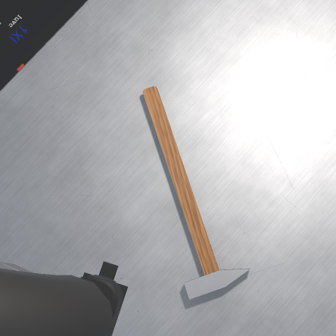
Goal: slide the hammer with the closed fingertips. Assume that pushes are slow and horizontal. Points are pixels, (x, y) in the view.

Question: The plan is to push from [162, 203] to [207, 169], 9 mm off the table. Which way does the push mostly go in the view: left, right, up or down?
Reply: right

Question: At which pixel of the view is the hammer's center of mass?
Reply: [206, 264]

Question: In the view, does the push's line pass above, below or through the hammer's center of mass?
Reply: Above it

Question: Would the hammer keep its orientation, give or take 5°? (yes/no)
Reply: no
